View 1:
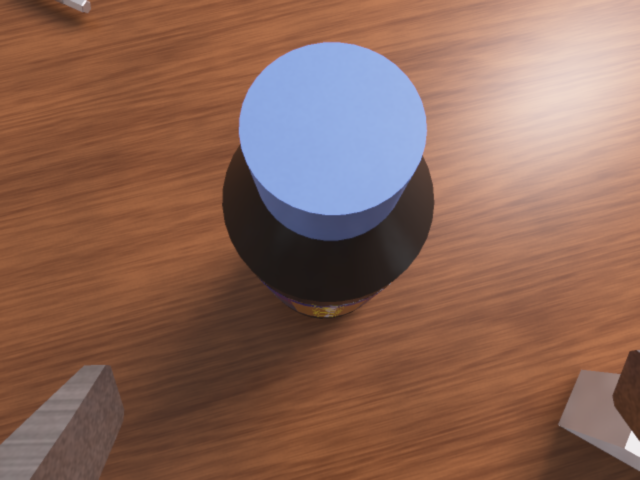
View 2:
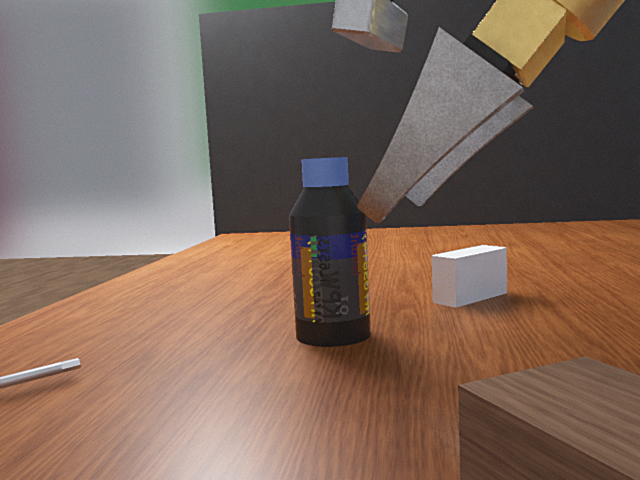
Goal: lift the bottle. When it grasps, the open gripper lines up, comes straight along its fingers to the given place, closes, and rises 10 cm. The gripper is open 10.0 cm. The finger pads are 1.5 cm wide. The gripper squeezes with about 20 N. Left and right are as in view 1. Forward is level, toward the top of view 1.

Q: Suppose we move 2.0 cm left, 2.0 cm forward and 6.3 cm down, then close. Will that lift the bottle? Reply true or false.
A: false

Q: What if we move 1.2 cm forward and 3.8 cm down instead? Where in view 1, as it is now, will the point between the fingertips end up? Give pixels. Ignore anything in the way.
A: [354, 325]
